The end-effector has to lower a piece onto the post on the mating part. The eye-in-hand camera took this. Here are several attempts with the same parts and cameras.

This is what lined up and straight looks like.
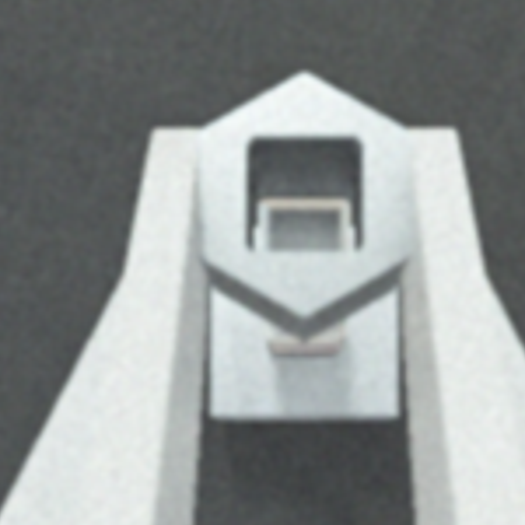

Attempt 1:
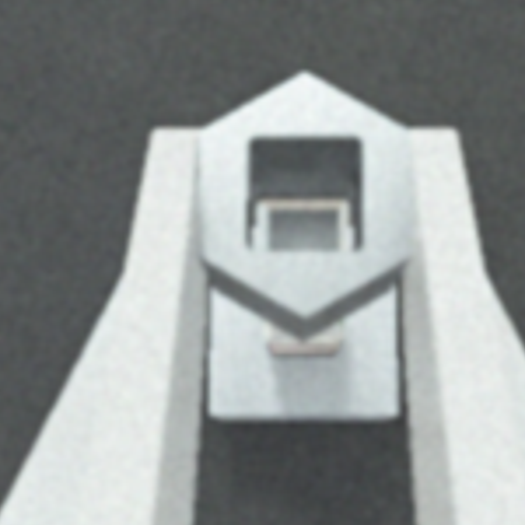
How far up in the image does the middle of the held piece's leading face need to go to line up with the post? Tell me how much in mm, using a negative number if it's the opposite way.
0
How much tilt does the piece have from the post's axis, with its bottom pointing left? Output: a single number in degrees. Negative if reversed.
0
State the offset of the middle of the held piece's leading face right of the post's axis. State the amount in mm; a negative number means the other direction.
0
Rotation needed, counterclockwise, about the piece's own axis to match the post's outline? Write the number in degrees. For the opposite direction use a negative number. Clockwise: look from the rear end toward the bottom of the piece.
0
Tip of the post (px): (303,244)
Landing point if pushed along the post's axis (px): (302,244)

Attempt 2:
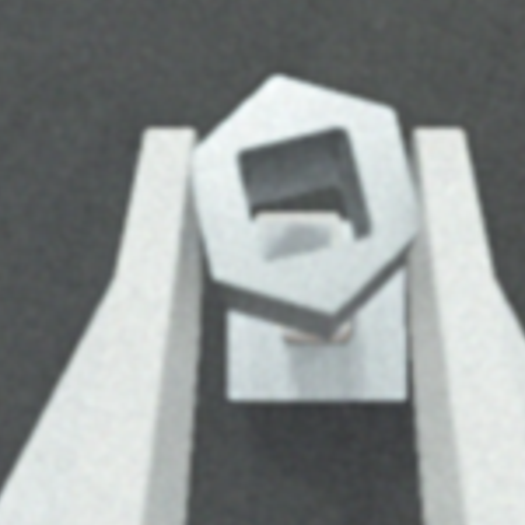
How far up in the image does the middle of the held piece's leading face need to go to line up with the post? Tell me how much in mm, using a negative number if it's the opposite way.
0
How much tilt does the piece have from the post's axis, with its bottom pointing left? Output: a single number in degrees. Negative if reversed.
2
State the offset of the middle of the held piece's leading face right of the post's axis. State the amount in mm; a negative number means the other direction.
1
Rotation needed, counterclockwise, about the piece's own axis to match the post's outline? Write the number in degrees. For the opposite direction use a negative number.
-14
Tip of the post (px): (296,255)
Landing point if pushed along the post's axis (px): (308,257)

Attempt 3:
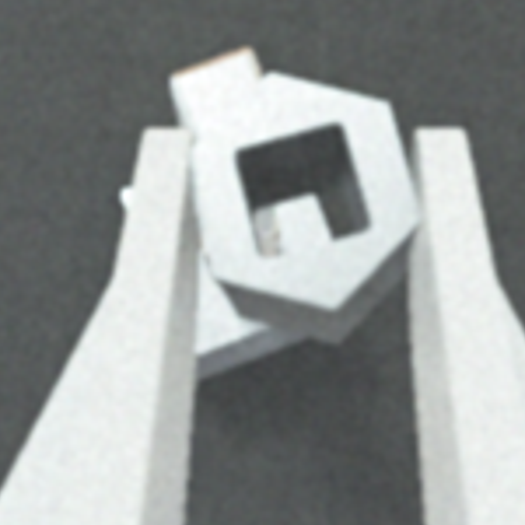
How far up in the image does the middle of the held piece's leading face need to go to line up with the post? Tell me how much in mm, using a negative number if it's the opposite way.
17
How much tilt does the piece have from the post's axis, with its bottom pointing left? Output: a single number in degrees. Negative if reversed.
-3
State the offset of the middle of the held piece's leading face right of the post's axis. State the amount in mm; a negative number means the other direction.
9
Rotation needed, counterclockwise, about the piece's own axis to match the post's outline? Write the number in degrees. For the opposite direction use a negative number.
6
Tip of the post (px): (224,98)
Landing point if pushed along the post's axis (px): (308,258)

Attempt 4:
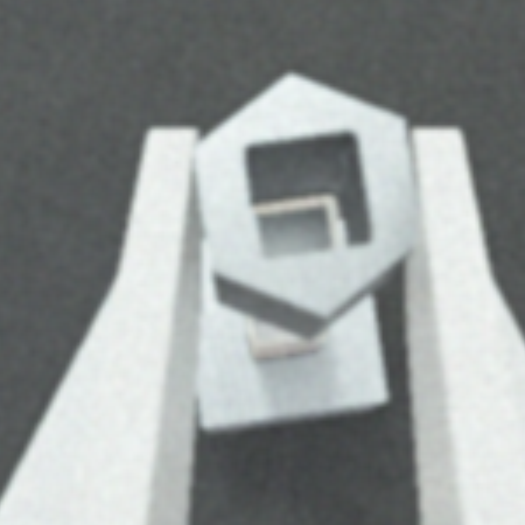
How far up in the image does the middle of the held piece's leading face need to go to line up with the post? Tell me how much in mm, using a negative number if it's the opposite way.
0
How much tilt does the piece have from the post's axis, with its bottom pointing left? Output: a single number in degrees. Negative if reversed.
0
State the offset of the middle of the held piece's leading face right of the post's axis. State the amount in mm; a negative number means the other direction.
0
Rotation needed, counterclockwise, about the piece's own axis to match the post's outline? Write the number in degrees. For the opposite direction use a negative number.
0
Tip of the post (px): (296,244)
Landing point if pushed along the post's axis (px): (295,244)

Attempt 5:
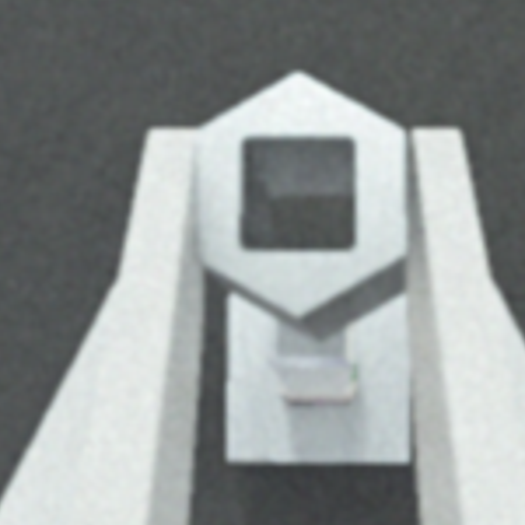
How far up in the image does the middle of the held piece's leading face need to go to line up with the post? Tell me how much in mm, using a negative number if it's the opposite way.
-7
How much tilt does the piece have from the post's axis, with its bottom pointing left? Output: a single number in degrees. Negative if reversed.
-3
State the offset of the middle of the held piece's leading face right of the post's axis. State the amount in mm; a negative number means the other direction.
1
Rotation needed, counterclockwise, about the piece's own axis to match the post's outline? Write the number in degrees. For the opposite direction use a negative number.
-1
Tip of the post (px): (311,321)
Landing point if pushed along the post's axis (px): (320,255)

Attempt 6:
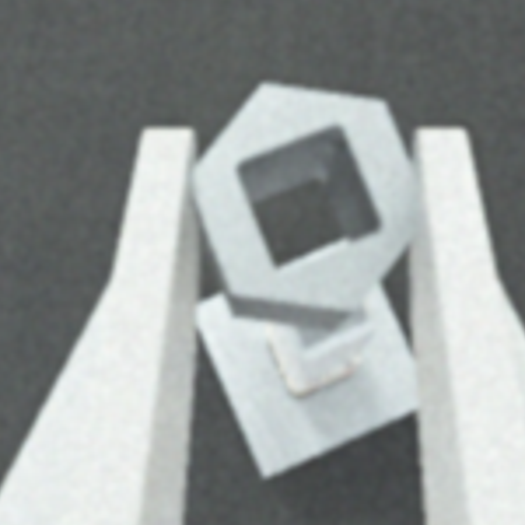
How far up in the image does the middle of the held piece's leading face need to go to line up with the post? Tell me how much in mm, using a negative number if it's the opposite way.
-6
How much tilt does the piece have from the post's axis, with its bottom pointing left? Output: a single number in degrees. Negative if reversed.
2
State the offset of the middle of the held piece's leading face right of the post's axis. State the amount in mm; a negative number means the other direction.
-3
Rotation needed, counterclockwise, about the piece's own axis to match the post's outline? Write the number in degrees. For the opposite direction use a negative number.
2
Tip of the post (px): (323,302)
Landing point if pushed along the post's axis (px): (294,246)

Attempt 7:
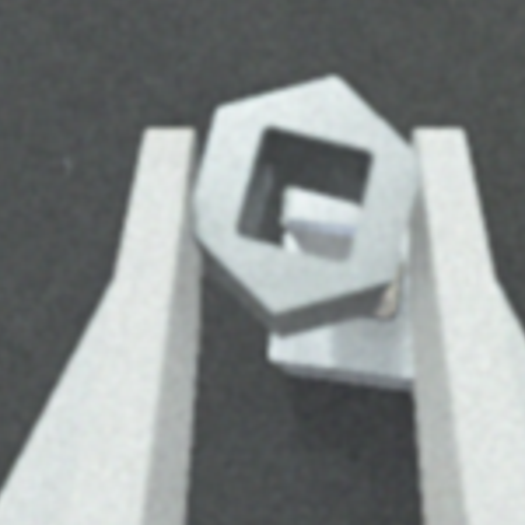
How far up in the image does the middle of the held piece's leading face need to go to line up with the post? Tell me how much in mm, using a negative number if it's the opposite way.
8
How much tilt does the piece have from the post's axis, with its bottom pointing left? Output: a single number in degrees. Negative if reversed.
5
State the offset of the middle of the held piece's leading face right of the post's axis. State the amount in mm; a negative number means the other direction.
-1
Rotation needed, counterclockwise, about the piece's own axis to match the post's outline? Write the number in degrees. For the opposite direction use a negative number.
7
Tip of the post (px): (327,189)
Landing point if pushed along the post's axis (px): (318,264)
